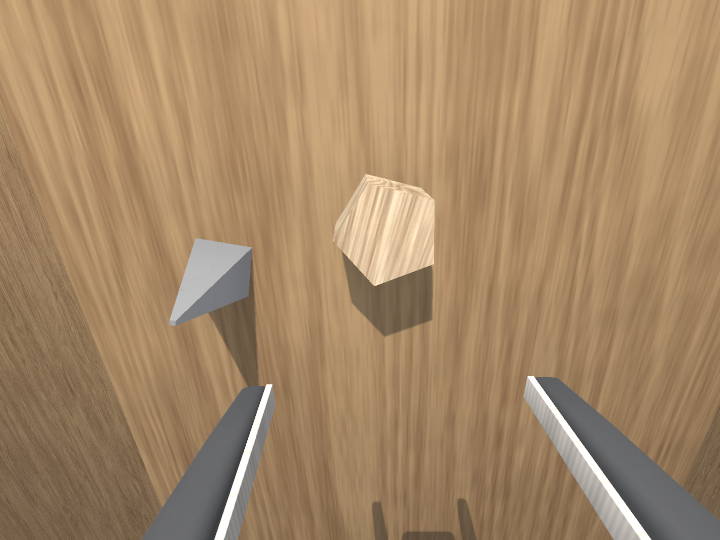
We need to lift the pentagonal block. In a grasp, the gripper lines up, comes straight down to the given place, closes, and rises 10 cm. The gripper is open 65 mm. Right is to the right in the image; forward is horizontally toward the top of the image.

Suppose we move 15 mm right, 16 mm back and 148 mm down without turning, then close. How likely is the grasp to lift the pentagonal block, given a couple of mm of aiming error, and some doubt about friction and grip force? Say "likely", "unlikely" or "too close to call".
likely

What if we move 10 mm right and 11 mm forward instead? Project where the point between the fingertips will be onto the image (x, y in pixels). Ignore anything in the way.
[441, 354]

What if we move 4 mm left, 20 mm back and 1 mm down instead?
[382, 443]

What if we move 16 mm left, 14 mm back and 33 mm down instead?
[341, 357]

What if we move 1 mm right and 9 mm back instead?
[402, 417]
